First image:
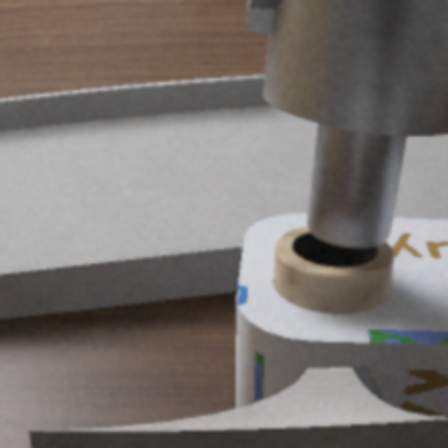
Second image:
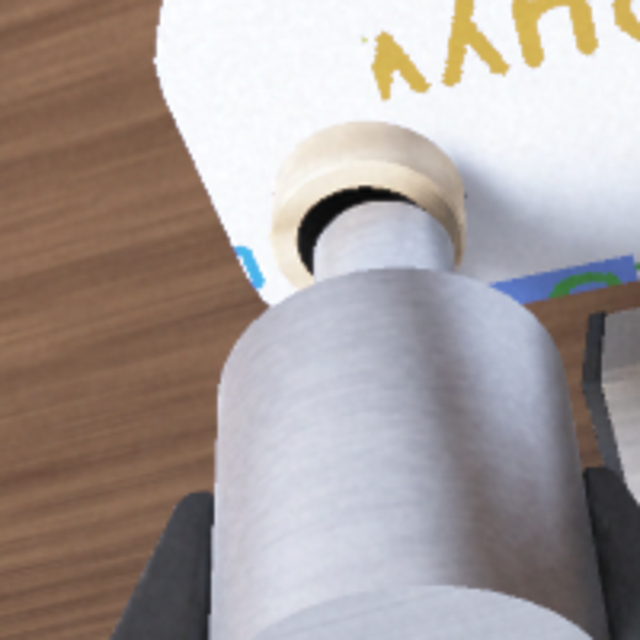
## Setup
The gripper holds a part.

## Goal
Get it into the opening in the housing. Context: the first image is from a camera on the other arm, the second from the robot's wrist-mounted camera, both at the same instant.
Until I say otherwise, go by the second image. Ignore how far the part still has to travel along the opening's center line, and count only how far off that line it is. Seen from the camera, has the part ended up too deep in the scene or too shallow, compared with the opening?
Too shallow
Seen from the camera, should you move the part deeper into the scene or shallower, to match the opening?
Deeper
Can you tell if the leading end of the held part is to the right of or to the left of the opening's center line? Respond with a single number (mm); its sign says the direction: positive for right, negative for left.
1.7
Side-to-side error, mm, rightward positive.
1.7 mm
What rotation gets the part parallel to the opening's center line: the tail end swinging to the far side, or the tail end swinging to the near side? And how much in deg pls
Far side, 1.4 deg
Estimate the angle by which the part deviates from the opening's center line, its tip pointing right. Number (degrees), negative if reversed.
-3.2
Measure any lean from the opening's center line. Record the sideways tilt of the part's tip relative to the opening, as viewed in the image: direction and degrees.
Left, 3.2°
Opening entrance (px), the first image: (335, 247)
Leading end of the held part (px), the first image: (348, 230)
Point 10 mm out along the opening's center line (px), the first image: (339, 190)
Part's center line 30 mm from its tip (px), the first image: (373, 47)
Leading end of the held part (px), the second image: (383, 255)
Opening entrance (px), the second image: (367, 244)
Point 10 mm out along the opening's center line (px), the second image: (365, 311)
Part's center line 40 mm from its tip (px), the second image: (403, 563)
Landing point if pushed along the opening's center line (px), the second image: (384, 236)
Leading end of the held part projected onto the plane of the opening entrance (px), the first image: (346, 246)
